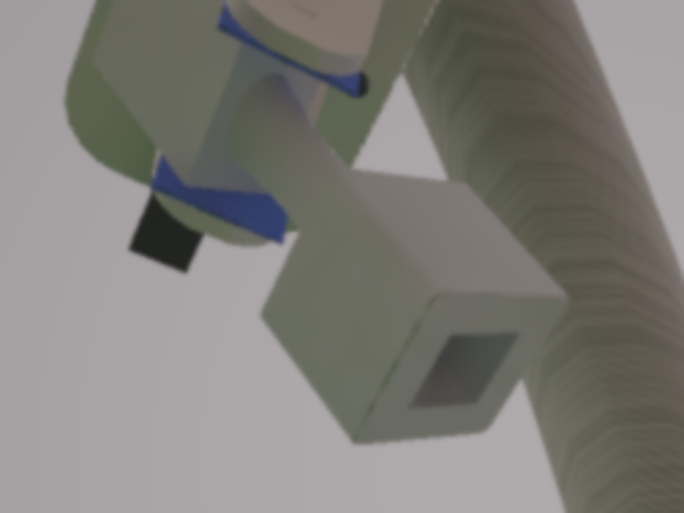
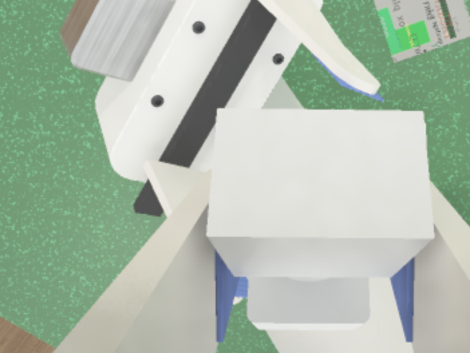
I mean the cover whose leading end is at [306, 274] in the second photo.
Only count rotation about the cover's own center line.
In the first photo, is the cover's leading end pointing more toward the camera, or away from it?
toward
